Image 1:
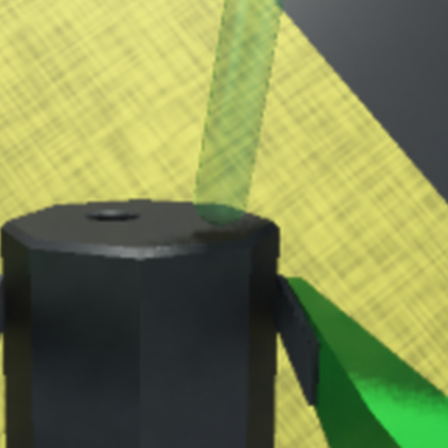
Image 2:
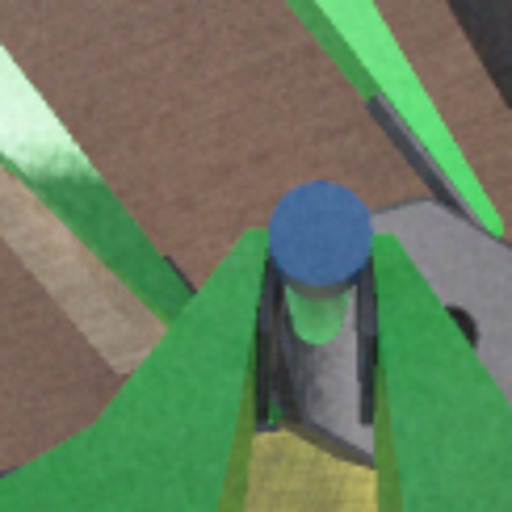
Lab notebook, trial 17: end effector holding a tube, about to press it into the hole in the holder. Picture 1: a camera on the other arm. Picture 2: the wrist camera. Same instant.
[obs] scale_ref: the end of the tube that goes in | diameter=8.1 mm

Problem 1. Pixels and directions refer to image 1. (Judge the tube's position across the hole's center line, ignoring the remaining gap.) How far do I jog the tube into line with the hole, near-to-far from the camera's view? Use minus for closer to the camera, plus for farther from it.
+15.6 mm

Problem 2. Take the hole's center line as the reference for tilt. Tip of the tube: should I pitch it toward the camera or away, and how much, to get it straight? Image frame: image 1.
Toward, 10.6°

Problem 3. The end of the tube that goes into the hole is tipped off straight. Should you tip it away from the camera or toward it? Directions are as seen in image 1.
toward

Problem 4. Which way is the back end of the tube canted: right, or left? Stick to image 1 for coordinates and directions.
It's canted right.

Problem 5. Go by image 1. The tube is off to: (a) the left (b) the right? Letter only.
b

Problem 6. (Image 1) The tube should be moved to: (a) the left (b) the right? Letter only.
a

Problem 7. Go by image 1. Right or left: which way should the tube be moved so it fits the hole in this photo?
left
